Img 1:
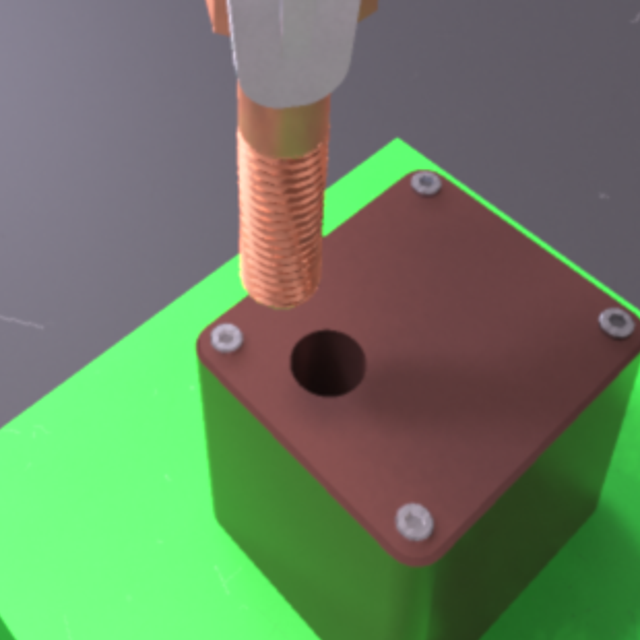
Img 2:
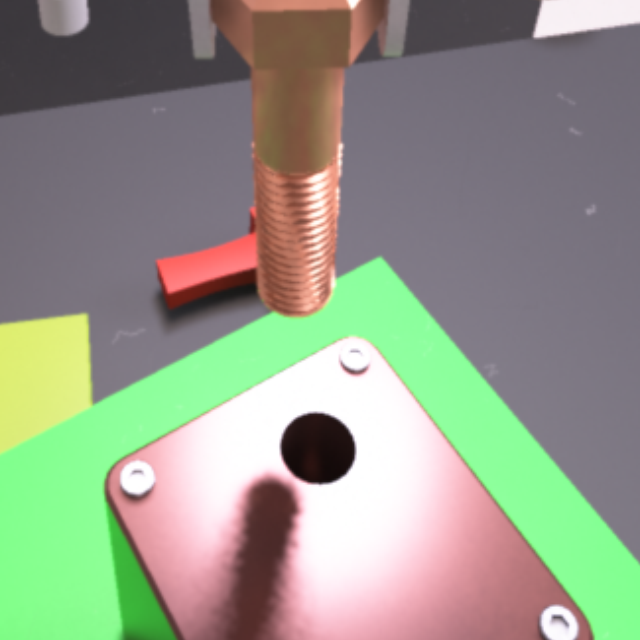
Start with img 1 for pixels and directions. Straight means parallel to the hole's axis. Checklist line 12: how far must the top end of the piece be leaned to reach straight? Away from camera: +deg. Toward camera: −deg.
2°
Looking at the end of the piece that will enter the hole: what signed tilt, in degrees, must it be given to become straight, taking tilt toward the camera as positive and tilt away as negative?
2°
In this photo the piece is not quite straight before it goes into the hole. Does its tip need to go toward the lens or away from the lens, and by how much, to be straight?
Toward the lens, 2°
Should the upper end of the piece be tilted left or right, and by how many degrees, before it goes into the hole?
Left, 2 degrees
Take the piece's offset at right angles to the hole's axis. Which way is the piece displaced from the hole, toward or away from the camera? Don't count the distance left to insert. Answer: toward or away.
toward
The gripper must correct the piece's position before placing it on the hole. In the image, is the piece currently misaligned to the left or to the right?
To the left
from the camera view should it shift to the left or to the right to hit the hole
to the right
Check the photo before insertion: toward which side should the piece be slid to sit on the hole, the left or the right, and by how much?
The right, 7.3 mm
